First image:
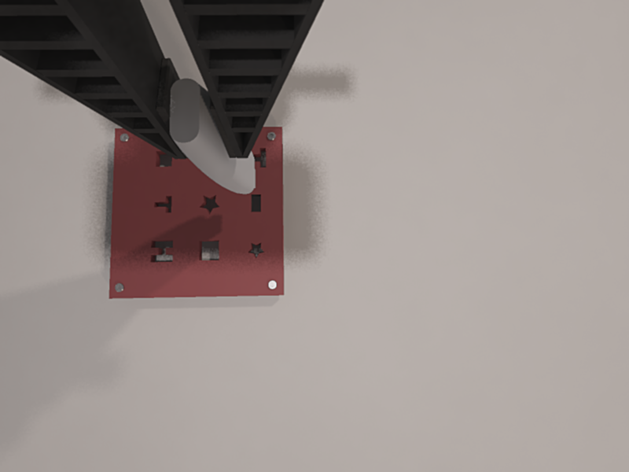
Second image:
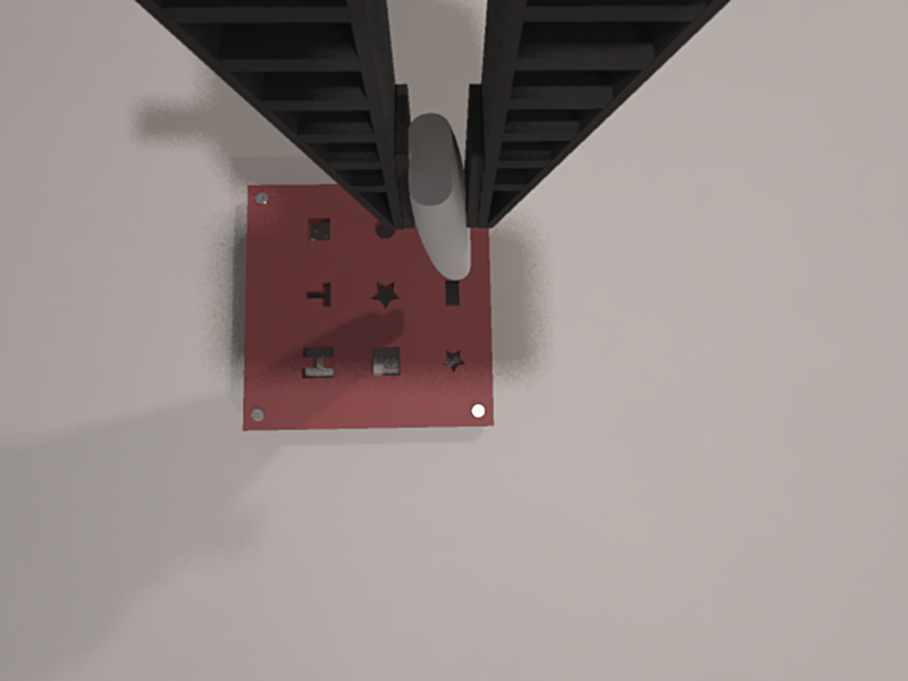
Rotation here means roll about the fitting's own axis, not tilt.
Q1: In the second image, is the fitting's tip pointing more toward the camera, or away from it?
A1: Away
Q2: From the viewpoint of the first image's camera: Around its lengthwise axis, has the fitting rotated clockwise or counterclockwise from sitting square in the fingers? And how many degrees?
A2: 0 degrees
